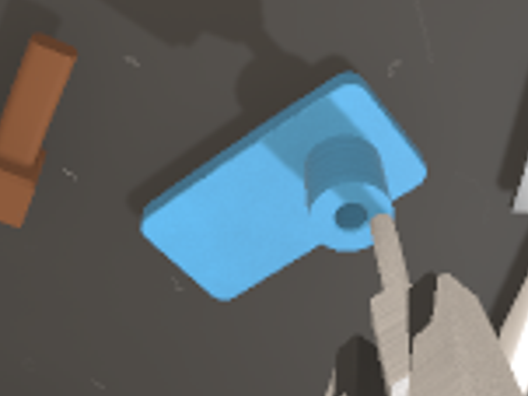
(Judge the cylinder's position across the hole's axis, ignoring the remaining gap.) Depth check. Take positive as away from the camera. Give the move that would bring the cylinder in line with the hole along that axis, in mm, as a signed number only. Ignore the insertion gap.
-2.6
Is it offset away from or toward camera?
Away
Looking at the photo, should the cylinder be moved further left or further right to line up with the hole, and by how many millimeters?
Further left, 5.5 mm
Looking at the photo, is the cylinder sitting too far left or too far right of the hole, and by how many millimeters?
Too far right, 5.5 mm
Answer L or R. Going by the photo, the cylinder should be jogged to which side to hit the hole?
L
